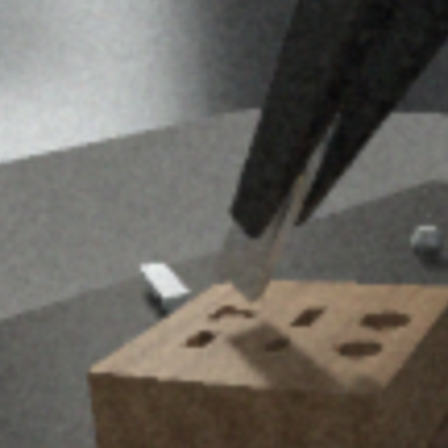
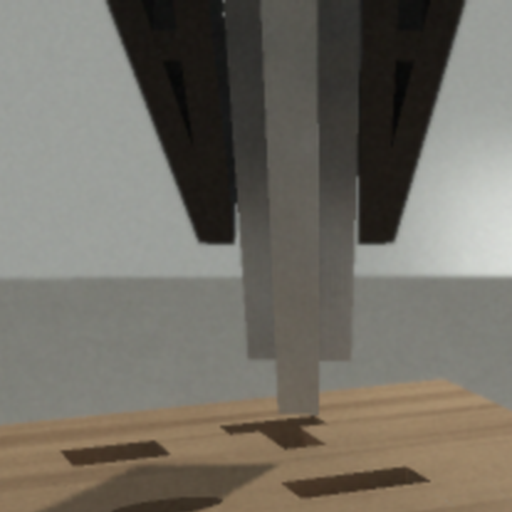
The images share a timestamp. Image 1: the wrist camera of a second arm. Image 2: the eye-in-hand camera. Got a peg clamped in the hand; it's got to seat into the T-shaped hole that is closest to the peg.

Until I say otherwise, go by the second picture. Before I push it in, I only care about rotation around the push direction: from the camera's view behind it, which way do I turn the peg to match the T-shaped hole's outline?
Counterclockwise

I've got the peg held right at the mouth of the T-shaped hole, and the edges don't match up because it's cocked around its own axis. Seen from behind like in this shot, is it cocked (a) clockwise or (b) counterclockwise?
a

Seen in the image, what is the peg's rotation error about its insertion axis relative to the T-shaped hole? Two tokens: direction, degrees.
clockwise 23

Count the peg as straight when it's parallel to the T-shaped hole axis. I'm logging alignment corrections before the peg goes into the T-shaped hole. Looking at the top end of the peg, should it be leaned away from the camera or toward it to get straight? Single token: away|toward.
away

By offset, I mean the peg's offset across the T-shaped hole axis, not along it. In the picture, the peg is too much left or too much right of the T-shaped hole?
Too much right

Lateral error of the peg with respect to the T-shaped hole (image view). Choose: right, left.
Right
